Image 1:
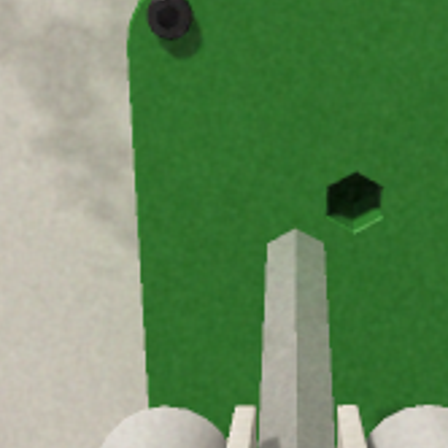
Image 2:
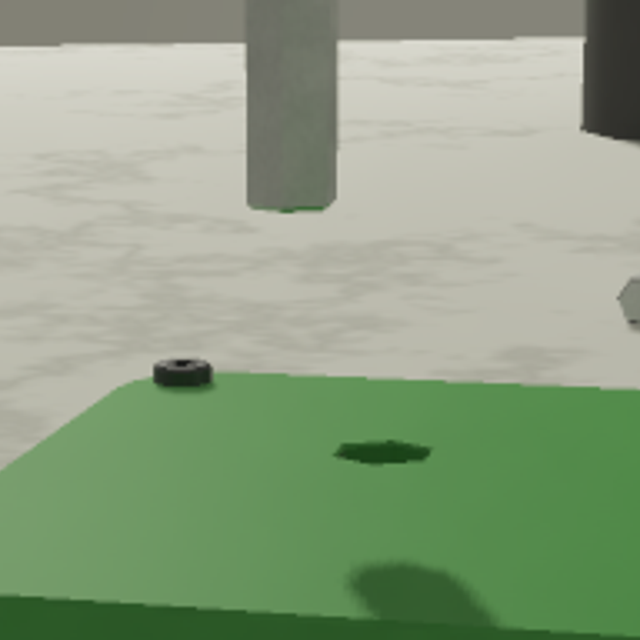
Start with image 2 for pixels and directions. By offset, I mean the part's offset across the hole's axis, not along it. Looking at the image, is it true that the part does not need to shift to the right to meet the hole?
No
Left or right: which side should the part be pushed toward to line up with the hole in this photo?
right
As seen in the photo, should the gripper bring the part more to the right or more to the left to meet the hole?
It should bring it more to the right.
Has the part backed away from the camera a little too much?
Yes
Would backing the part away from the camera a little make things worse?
Yes
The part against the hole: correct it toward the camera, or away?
toward the camera
